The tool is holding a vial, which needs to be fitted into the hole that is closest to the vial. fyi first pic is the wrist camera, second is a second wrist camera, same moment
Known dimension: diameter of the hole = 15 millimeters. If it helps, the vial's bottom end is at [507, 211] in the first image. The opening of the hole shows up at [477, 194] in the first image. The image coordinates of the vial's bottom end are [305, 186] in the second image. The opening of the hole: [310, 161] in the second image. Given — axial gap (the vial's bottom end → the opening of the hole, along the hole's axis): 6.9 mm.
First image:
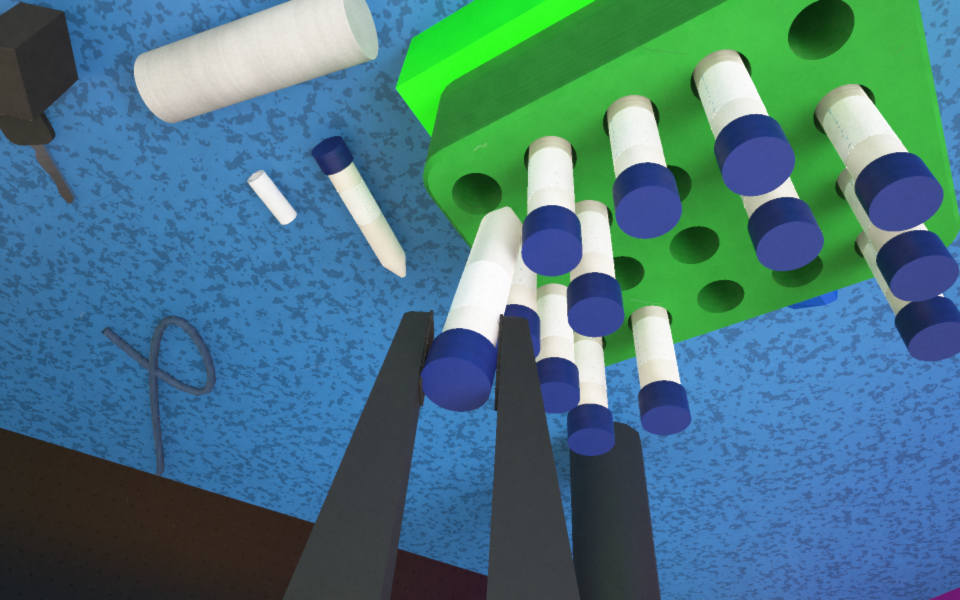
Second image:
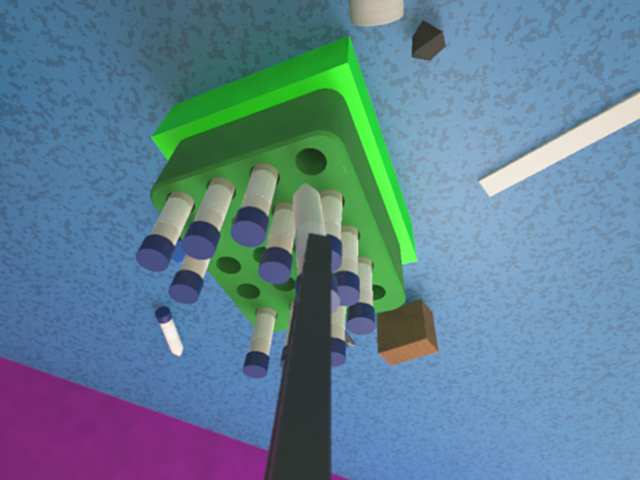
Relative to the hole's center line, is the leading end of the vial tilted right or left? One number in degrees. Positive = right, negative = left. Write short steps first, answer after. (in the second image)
Leading end at [305, 186]
30 mm back along its center line: [309, 223]
If it were straight, that would be at [298, 228]
The difference has a component of 9.8 px right
At about 2.41 px/mm, that's 9.8 / 2.41 = 4.1 mm
Its rear end leans asin(4.1 / 30) = 8° that way, so its leading end points left
Answer: -8

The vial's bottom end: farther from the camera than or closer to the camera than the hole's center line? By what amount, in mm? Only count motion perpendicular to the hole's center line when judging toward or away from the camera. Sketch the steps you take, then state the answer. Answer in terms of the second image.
The second image: leading end at [305, 186], hole at [310, 161]
The first image: leading end at [507, 211], hole at [477, 194]
Let g be the gap along the axis, d the offset away from the second image's camera, and s the offset to the right in the second image
s ≈ -0.9 mm
In the second image it looks 11.5 mm out along the axis: 0.54 g + 0.84 d = 11.5
In the first image it looks 9.2 mm across the axis (right is positive): 0.99 d - 0.12 s = 9.2
Solving: g = 7.0 mm, d = 9.2 mm
Answer: 9.2 mm farther

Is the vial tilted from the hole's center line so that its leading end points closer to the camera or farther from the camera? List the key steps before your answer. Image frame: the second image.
If it were straight, the vial would be seen about 36° from end-on
It's seen about 31° from end-on
Its rear end leans 36 - 31 = 5° closer to the camera, so its leading end points farther from the camera
Answer: Farther
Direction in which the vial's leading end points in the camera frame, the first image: [0.17, -0.57, 0.80]
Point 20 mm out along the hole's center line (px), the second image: [307, 187]
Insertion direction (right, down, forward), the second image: [0.06, -0.68, 0.73]
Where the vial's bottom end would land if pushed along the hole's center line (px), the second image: [306, 177]
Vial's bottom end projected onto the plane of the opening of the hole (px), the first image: [507, 197]
